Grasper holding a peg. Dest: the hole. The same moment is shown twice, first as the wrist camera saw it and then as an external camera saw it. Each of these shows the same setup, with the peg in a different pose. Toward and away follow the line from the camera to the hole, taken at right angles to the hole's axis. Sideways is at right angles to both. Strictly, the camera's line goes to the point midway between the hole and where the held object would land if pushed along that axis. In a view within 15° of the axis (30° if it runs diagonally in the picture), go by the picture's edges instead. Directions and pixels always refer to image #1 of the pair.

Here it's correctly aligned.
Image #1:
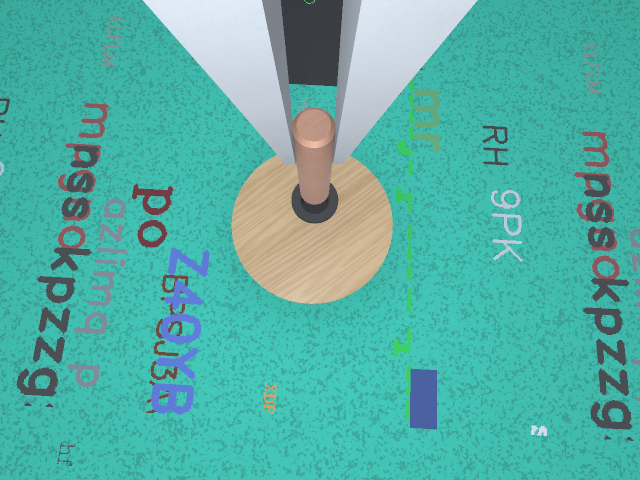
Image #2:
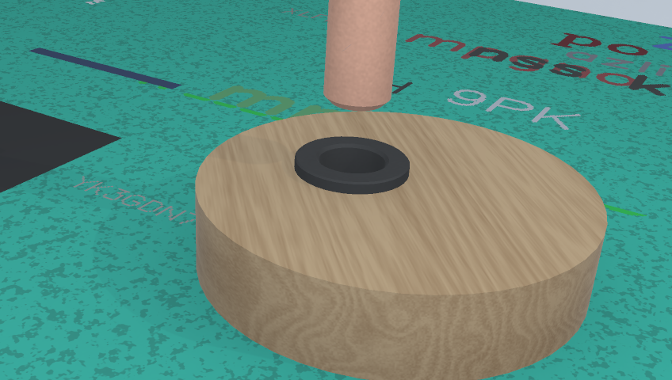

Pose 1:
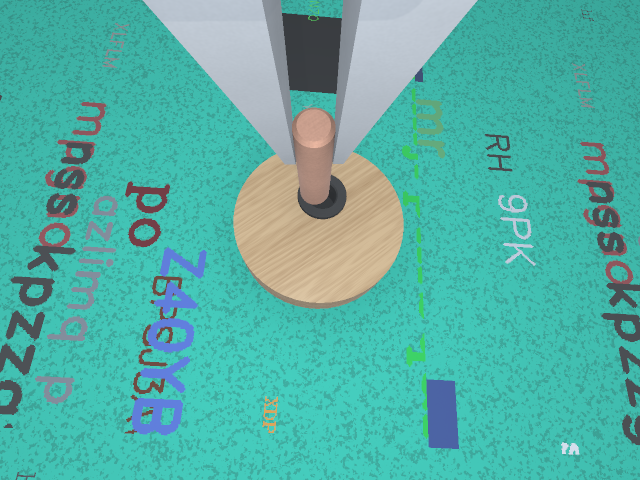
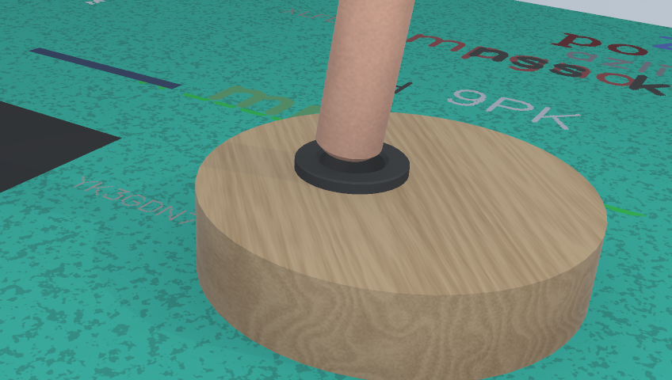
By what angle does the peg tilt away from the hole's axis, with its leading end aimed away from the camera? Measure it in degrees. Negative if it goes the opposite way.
+8
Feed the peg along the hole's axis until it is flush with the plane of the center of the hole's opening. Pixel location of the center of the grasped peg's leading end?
(314, 195)
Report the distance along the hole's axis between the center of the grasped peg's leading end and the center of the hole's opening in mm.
4.3 mm

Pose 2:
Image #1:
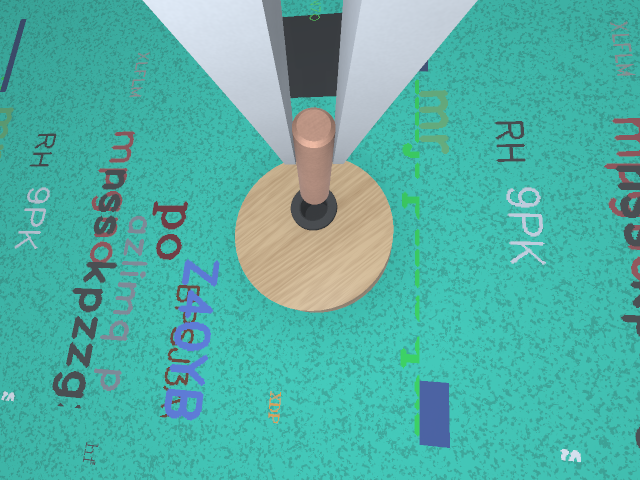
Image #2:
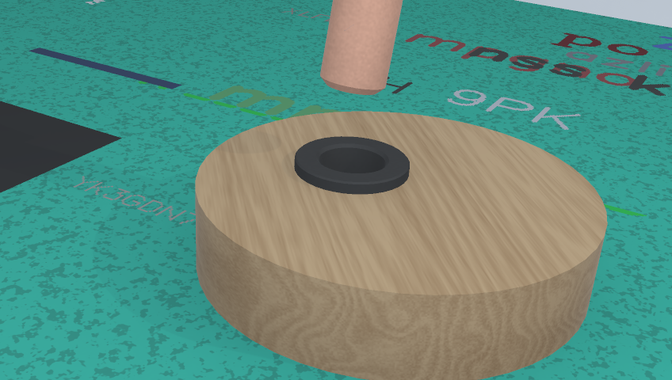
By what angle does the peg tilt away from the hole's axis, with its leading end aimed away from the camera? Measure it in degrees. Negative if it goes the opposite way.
+7
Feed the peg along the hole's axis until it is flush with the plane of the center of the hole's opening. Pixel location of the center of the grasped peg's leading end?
(319, 201)
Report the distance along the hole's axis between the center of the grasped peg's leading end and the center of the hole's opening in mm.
16.2 mm

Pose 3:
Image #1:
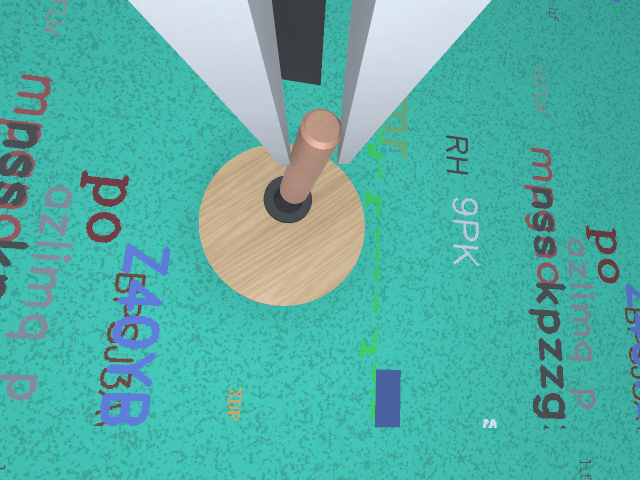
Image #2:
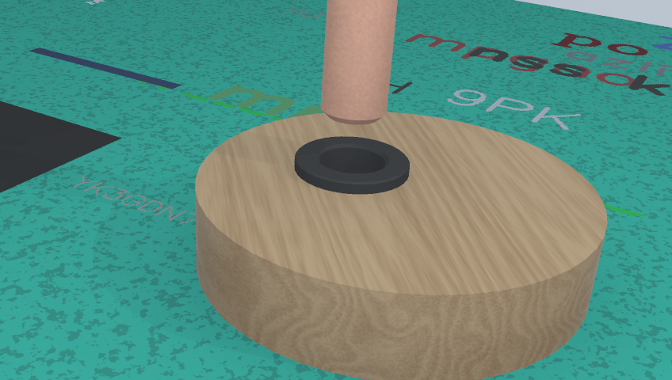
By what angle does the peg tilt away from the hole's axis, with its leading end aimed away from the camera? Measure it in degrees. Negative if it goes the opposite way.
-1
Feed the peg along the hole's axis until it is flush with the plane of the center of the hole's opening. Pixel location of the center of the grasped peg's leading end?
(292, 195)
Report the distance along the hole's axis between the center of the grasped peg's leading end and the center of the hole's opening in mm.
9.9 mm

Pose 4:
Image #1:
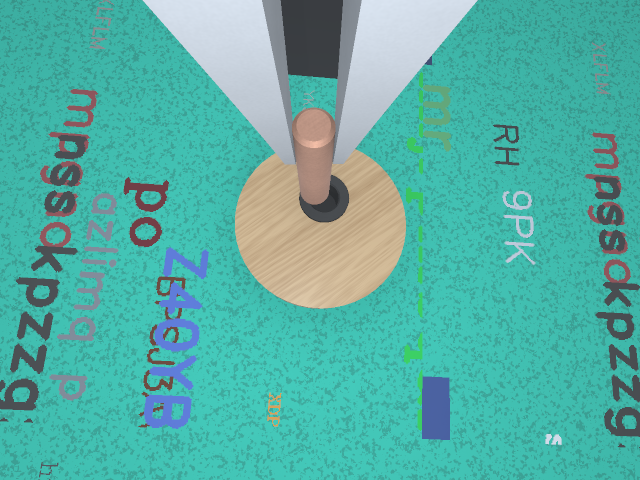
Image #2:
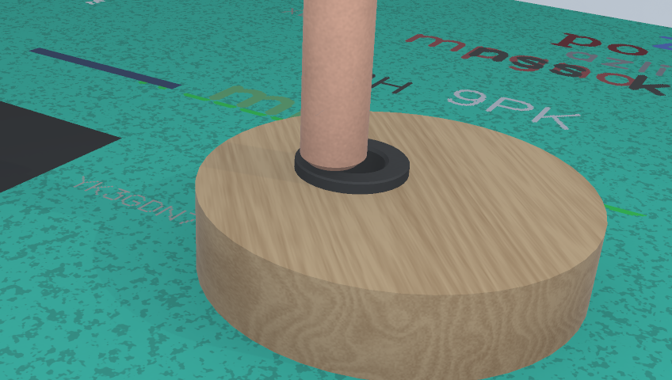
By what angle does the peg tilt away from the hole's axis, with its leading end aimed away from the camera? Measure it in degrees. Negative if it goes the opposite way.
+1
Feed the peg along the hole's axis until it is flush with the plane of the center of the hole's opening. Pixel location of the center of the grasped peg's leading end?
(314, 192)
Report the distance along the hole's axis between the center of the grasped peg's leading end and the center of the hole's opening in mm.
1.1 mm

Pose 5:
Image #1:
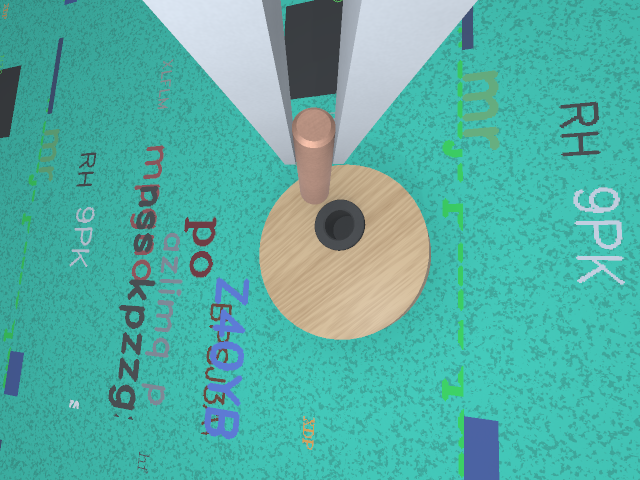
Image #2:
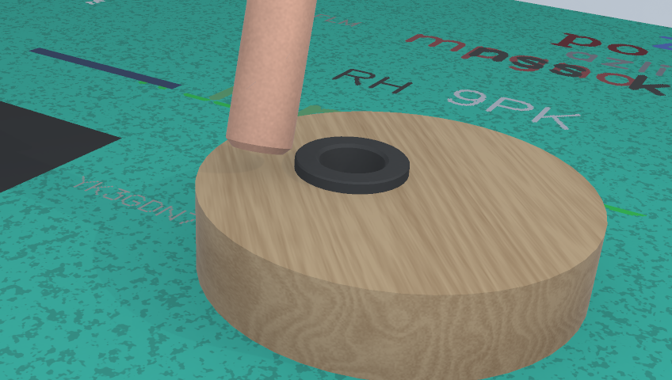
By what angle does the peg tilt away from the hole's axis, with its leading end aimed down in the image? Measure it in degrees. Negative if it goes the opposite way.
+2
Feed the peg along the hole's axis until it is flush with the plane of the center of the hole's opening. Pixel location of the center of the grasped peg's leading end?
(316, 192)
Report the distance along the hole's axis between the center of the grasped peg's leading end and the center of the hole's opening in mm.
2.2 mm
